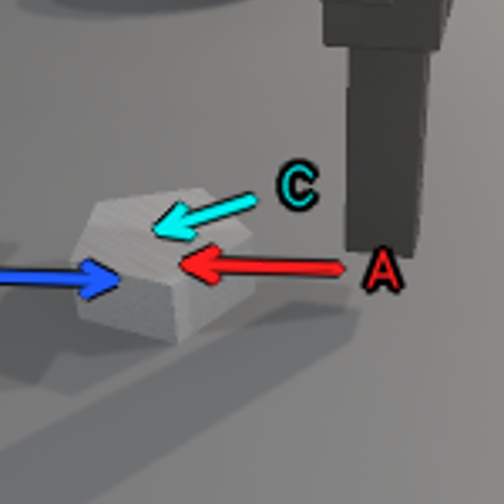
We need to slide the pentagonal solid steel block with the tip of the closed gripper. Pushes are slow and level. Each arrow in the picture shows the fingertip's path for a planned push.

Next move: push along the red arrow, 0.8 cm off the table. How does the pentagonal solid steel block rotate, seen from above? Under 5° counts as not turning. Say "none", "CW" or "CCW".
none
